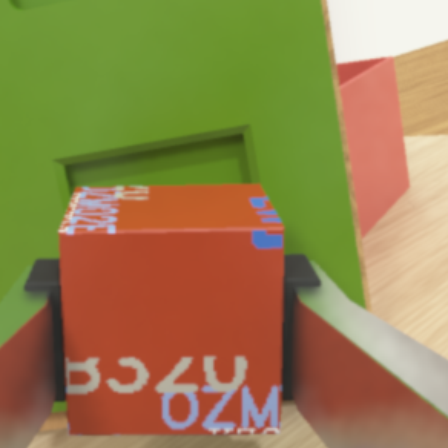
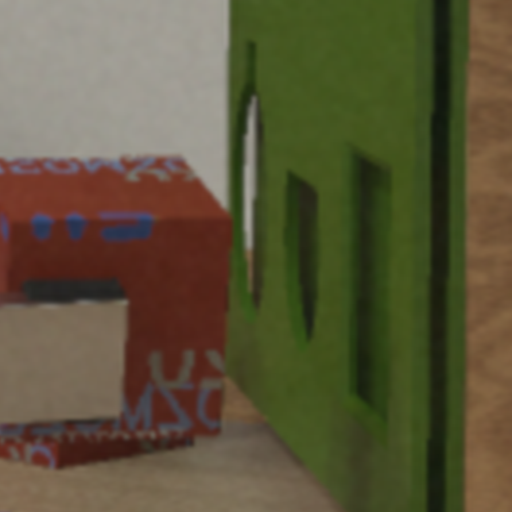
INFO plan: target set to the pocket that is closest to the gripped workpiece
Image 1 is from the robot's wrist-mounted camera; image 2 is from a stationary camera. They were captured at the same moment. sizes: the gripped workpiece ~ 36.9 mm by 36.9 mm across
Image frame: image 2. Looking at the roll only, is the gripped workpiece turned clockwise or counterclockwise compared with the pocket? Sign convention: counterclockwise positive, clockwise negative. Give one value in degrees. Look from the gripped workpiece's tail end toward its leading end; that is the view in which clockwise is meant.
-10
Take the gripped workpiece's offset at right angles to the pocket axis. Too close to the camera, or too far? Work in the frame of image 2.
Too close.
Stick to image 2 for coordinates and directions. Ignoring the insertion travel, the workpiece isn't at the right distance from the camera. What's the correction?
Move it farther from the camera.
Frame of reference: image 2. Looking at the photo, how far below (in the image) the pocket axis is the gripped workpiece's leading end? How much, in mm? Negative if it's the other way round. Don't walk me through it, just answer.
0.1
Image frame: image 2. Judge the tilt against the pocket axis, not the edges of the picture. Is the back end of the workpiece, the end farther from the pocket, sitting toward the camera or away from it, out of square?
Toward the camera
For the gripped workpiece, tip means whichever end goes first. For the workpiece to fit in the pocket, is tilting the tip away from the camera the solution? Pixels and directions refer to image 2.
No
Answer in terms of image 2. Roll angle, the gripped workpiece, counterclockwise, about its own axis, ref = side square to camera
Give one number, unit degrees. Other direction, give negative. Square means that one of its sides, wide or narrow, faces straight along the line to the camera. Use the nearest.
-18
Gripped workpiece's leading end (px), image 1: (168, 272)
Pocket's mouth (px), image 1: (168, 238)
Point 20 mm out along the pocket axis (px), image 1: (160, 264)
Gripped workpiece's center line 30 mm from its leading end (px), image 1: (171, 323)
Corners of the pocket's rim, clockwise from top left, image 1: (62, 166), (243, 134), (273, 309), (99, 334)
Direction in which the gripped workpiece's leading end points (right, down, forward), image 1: [0.05, -0.25, 0.97]
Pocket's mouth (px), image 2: (364, 289)
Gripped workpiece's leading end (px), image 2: (201, 292)
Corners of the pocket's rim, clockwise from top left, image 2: (344, 151), (389, 176), (386, 438), (341, 395)
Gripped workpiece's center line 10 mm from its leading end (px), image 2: (142, 294)
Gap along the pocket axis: 27.8 mm
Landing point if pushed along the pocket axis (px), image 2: (367, 290)
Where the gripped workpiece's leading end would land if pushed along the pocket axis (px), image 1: (178, 235)
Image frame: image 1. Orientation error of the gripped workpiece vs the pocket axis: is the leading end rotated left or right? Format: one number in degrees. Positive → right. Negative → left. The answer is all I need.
-5
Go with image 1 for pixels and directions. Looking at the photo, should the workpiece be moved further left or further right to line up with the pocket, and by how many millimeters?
Further left, 2.1 mm
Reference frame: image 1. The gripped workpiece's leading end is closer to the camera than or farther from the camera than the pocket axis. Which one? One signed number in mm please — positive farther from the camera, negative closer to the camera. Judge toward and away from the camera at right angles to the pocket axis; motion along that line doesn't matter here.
-1.3
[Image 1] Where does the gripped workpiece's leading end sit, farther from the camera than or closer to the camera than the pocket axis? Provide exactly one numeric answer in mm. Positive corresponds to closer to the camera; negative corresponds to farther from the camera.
1.3
